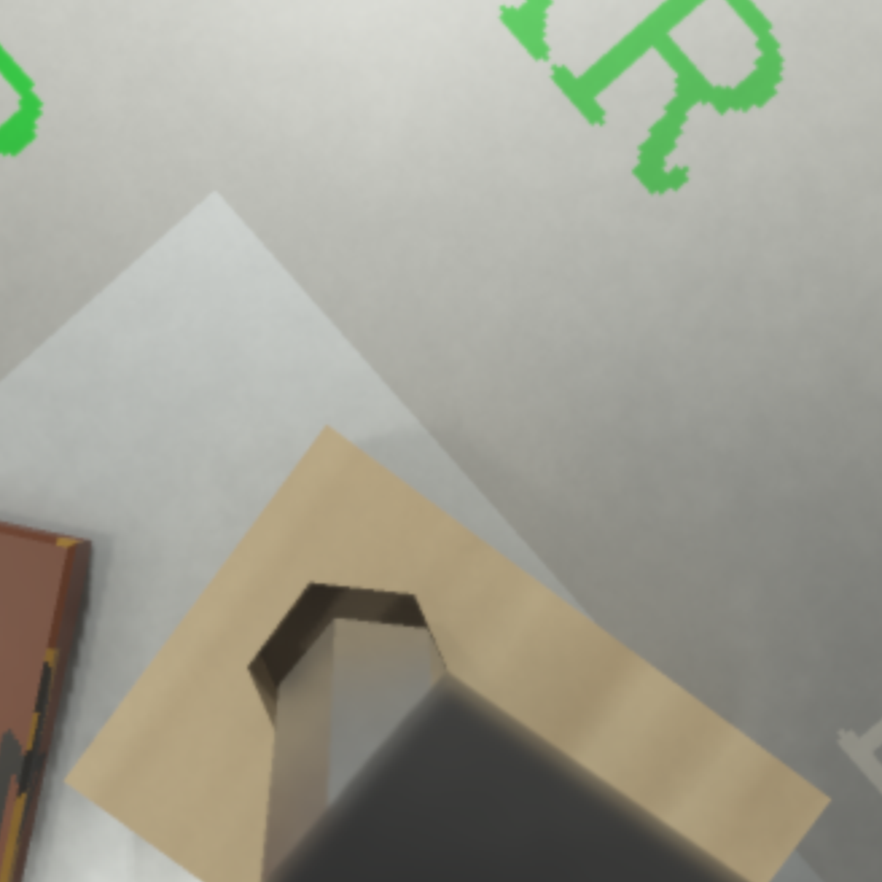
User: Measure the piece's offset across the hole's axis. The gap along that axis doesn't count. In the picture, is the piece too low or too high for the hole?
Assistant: It's too low in the picture.
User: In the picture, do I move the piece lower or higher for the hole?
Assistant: Move it higher in the picture.
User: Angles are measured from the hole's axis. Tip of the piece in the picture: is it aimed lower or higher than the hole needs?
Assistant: higher
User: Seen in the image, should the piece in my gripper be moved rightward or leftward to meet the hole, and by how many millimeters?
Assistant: Leftward, 1 mm
